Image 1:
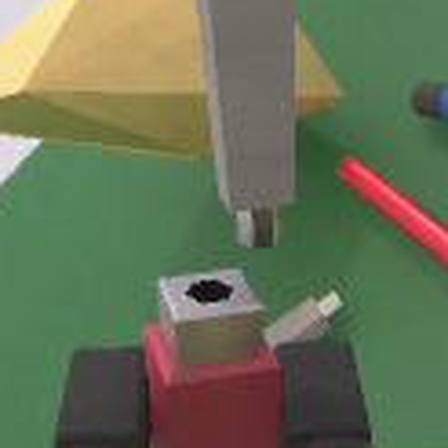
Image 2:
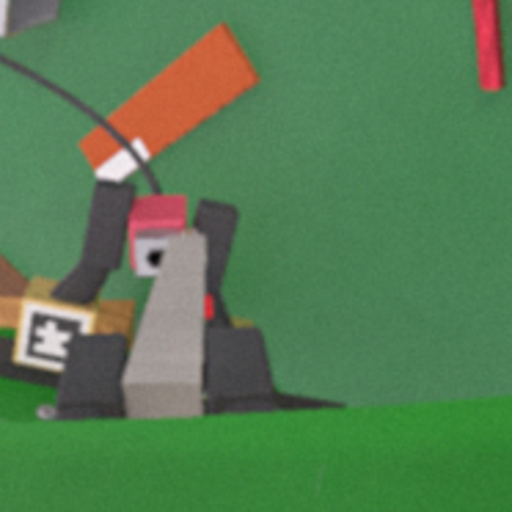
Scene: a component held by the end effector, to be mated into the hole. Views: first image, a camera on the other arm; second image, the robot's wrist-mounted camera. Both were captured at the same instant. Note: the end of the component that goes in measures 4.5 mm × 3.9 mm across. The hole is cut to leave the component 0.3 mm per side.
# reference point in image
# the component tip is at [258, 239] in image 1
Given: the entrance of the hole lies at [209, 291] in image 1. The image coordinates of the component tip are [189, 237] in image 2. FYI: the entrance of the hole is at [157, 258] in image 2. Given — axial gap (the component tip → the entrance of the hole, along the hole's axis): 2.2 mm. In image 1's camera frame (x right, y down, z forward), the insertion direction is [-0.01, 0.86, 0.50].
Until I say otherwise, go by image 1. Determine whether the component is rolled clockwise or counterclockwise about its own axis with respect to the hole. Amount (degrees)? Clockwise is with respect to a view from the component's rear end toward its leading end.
Can't tell exactly from this view: somewhere between 28 deg clockwise and 5 deg counterclockwise. A closer look or another angle would help.

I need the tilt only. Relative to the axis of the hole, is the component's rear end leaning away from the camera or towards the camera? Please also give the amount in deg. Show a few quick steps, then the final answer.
If it were straight, the component would be seen about 62° from end-on
It's seen about 61° from end-on
Its rear end leans 62 - 61 = 1° towards the camera, so its leading end points away from the camera
Final answer: towards, 1 deg

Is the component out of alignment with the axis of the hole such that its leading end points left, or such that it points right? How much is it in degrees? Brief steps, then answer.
Leading end at [258, 239]
20 mm back along its center line: [249, 67]
If it were straight, that would be at [260, 66]
The difference has a component of 11.6 px left
At about 9.87 px/mm, that's 11.6 / 9.87 = 1.2 mm
Its rear end leans asin(1.2 / 20) = 3° that way, so its leading end points right
Final answer: right, 3 deg

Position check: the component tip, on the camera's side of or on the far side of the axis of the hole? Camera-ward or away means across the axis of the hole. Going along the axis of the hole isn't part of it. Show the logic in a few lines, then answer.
Image 1: leading end at [258, 239], hole at [209, 291]
Image 2: leading end at [189, 237], hole at [157, 258]
Let g be the gap along the axis, d the offset away from image 1's camera, and s the offset to the right in image 1
s ≈ 5.3 mm
In image 1 it looks 5.5 mm out along the axis: 0.86 g + 0.51 d - 0.01 s = 5.5
In image 2 it looks -4.9 mm out along the axis: 0.41 g - 0.9 d + 0.13 s = -4.9
Solving: g = 2.2 mm, d = 7.2 mm
Final answer: far side
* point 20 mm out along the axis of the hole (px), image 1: [206, 112]
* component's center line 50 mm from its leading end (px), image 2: [169, 363]
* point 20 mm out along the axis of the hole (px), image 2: [153, 301]
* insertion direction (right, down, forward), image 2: [-0.01, -0.43, 0.90]
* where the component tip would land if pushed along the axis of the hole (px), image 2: [189, 233]
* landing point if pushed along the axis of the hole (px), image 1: [258, 257]
